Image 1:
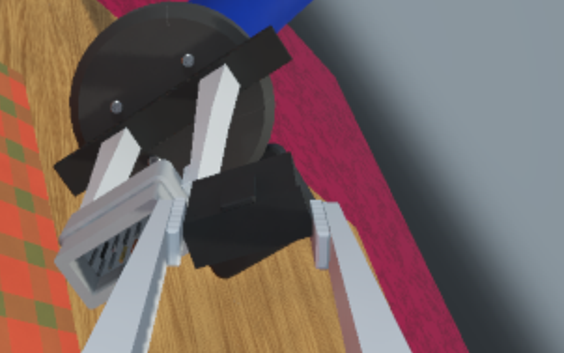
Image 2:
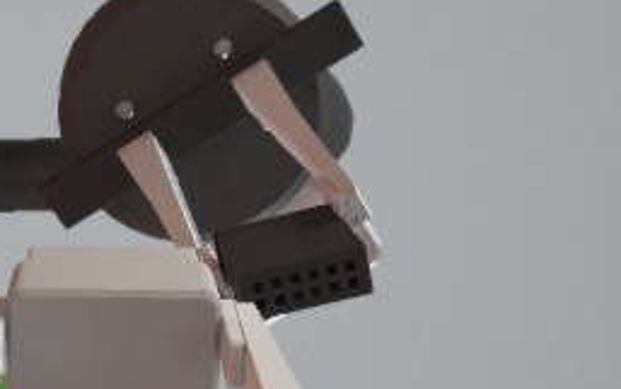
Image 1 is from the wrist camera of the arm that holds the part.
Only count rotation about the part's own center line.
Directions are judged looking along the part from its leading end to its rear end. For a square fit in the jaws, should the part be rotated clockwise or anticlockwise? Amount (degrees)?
18.6 degrees anticlockwise

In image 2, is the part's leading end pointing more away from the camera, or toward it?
Toward

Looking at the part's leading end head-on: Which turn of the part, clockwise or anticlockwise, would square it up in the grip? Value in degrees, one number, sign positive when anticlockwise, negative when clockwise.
18.6
